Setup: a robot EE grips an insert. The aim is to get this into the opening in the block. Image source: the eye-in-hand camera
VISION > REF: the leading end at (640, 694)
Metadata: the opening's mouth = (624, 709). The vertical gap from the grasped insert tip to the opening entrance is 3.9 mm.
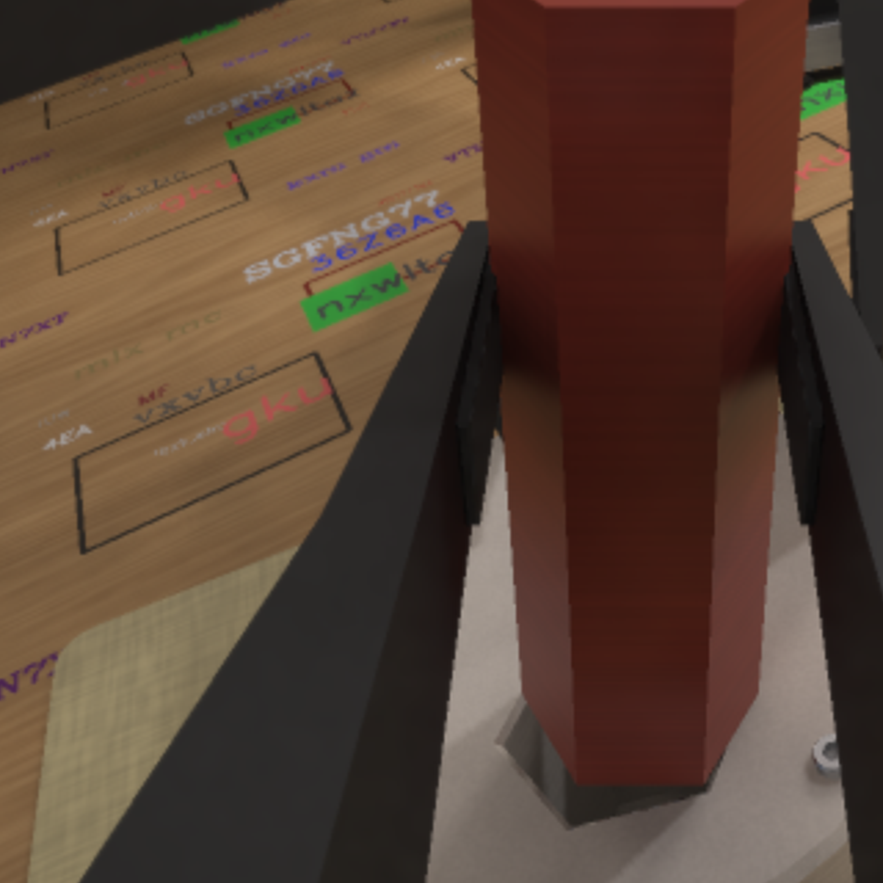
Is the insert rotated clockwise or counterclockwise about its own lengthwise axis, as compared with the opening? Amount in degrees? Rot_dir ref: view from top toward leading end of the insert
clockwise, 7 degrees

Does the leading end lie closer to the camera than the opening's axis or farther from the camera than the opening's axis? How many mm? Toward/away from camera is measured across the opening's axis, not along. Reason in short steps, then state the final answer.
Leading end at (640, 694), opening at (624, 709)
Gap along the axis ≈ 3.9 mm
Pushed straight in, it lands at (646, 712)
Its miss has a component of 11.2 px closer to the camera
Scale that way ≈ 5.62 px/mm
Offset = 11.2 / 5.62 = 2.0 mm
Final answer: closer, 2.0 mm

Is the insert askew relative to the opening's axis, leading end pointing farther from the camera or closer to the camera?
farther

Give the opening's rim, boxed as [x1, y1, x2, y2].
[508, 615, 742, 818]

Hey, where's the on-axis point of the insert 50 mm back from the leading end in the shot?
(640, 414)

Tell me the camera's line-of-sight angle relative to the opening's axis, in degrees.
41 degrees

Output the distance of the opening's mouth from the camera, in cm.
19.2 cm

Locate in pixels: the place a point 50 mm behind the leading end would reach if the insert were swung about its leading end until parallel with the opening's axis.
(544, 420)
